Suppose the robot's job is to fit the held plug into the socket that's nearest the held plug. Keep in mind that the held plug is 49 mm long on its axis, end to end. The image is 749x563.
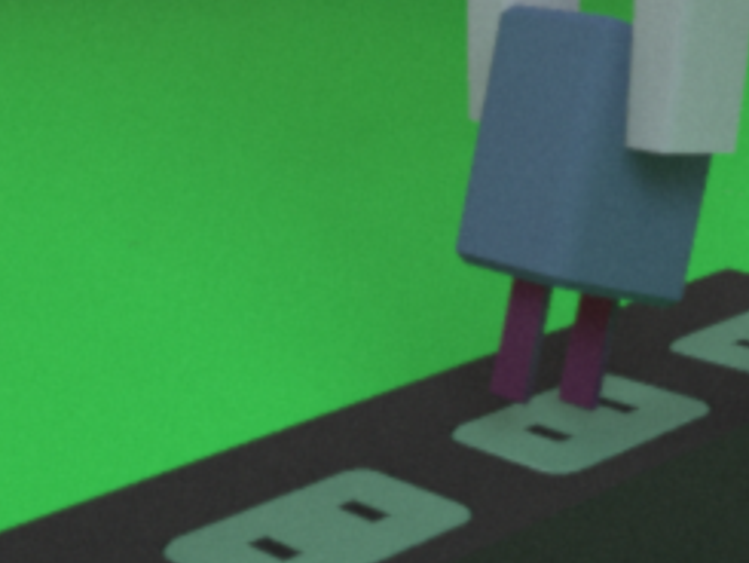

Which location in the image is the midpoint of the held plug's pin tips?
[544, 403]
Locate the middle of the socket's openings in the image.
[582, 418]
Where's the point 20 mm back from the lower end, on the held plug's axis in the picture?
[574, 255]
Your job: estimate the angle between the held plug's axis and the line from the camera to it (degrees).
83
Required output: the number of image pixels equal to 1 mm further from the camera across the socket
2.7
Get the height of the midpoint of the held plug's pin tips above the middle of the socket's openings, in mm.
4
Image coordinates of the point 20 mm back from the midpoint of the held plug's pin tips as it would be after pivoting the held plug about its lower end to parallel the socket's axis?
[530, 258]
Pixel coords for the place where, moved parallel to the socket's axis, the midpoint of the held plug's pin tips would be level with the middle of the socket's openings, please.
[546, 432]
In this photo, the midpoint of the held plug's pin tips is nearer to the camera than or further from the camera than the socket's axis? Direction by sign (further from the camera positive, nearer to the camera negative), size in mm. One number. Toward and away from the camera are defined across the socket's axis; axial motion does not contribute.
-4
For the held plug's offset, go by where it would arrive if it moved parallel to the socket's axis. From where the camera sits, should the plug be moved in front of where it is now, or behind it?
behind
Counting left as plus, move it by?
-5 mm
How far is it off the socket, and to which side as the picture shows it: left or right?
5 mm to the left
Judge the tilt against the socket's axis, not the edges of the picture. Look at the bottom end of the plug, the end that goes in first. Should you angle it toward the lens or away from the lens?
away
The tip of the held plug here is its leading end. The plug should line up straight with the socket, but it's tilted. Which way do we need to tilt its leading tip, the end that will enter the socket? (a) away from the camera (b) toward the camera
a
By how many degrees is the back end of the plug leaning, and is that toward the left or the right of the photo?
17°, toward the right.
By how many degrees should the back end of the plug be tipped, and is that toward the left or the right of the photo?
17°, toward the left.
